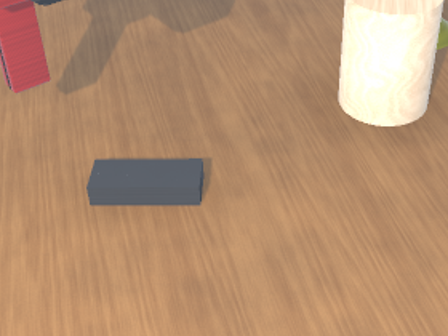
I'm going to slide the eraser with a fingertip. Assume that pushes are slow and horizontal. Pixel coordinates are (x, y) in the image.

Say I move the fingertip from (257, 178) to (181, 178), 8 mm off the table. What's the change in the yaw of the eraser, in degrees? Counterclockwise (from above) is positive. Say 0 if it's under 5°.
0
